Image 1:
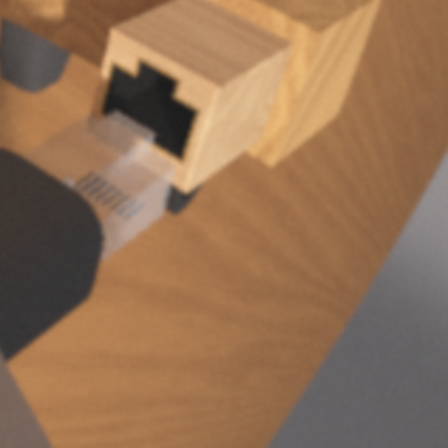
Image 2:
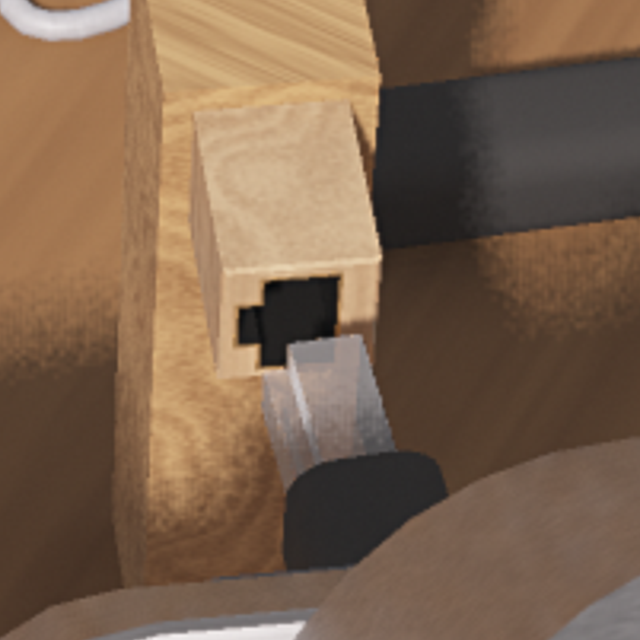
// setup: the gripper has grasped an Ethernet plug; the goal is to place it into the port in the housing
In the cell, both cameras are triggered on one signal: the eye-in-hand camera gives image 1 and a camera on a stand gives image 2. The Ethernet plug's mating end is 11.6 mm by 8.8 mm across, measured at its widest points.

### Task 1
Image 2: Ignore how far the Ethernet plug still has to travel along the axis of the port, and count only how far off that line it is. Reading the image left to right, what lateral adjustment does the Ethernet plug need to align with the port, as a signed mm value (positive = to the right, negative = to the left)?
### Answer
-1 mm
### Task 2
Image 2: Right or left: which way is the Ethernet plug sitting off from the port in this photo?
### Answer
right
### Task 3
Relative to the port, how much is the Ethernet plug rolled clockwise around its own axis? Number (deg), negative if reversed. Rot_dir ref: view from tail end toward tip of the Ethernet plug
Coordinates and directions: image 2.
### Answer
0
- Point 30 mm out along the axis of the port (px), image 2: (349, 579)
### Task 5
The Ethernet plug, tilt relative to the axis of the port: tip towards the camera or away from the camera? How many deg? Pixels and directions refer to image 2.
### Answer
1 degree towards
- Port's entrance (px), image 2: (299, 321)
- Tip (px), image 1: (126, 162)
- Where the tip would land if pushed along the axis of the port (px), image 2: (304, 290)
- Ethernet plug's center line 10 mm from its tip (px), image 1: (70, 202)
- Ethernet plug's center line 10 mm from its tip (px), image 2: (347, 464)
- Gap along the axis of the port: 11 mm
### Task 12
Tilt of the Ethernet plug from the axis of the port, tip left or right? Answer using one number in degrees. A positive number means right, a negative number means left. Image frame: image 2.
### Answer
-4
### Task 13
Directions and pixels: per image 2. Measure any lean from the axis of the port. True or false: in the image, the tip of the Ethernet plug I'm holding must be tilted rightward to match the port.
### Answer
True
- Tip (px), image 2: (321, 379)
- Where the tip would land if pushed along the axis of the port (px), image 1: (177, 131)
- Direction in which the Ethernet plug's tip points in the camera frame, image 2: [-0.19, -0.69, 0.70]
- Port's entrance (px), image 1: (147, 111)
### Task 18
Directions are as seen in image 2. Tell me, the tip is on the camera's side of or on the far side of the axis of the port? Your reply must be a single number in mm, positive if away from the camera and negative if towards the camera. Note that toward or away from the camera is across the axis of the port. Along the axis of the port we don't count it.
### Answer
-4
